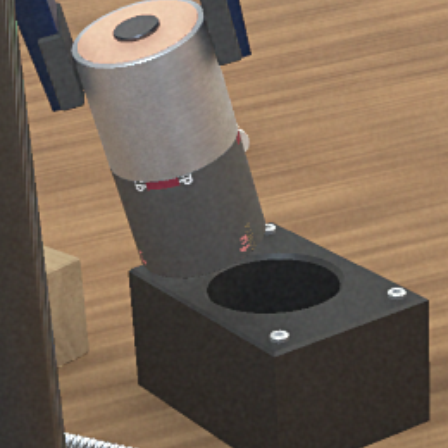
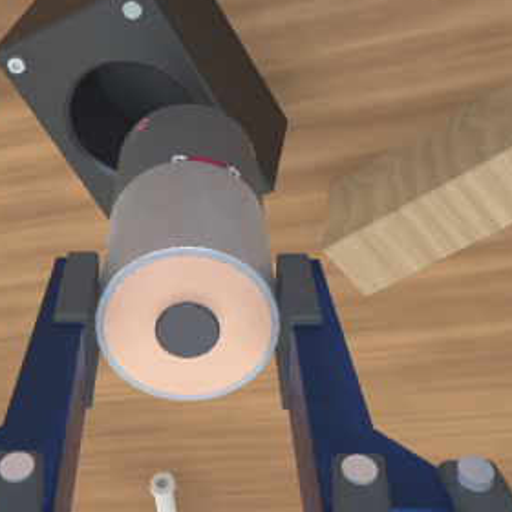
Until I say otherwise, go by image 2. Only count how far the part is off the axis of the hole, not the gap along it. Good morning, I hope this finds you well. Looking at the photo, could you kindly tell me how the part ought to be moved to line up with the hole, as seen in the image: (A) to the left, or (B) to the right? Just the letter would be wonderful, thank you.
A

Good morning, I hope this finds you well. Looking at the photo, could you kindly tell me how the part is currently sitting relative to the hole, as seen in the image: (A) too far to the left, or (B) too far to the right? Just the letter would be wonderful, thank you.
B

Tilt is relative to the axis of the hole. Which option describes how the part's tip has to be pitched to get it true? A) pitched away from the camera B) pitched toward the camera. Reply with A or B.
B

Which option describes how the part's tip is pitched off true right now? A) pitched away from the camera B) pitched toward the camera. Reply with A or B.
A

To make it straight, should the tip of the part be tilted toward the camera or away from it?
The tip should be tilted 11° toward the camera.

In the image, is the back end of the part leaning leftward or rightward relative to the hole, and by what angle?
Rightward, 8°

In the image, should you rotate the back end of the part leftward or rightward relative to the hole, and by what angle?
Leftward, 8°
